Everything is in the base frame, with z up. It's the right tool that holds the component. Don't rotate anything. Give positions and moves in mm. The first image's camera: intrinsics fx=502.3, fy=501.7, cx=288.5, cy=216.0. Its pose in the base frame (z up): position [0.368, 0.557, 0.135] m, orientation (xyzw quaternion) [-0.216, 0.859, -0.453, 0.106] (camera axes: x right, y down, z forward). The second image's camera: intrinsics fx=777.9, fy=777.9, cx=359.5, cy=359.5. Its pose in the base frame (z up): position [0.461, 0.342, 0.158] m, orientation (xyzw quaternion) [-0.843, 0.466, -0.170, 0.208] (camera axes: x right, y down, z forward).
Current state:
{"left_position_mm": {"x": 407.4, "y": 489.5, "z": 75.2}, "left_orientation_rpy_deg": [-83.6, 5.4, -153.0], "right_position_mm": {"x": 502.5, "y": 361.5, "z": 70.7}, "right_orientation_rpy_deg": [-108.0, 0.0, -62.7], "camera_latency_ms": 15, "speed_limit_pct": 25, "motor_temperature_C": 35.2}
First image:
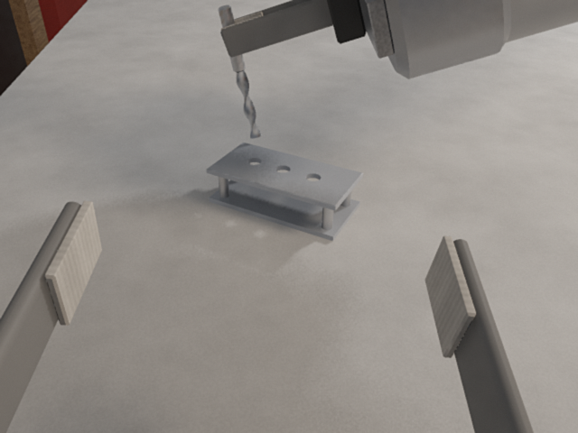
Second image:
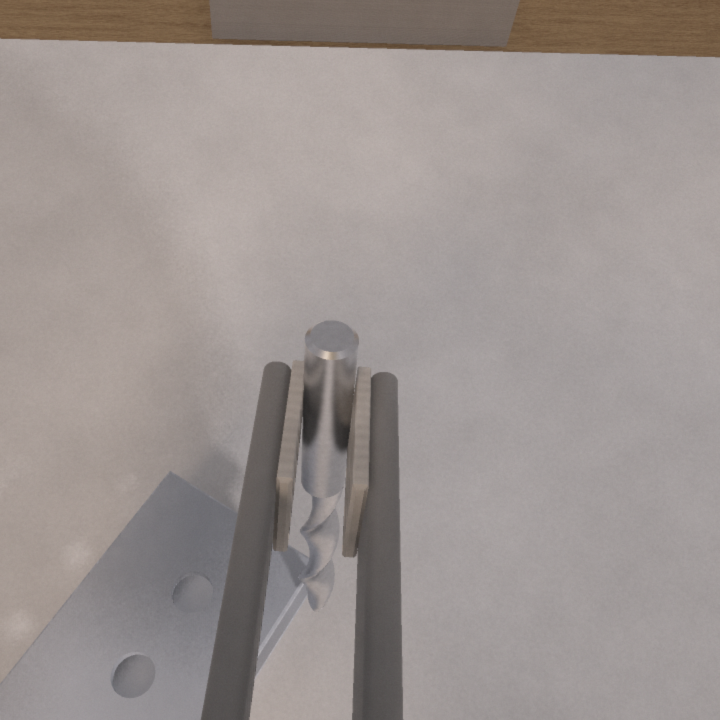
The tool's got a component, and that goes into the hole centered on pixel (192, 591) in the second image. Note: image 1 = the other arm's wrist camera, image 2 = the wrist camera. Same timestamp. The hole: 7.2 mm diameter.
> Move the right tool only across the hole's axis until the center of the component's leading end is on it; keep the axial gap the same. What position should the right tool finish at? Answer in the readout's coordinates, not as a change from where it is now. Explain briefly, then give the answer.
Now at {"x": 502.5, "y": 361.5, "z": 70.7}
Move by {"x": -10.2, "y": 18.8, "z": 0.0}
x: 502.5 - 10.2 = 492.3
y: 361.5 + 18.8 = 380.3
z: 70.7 + 0.0 = 70.7
Final answer: {"x": 492.3, "y": 380.3, "z": 70.7}
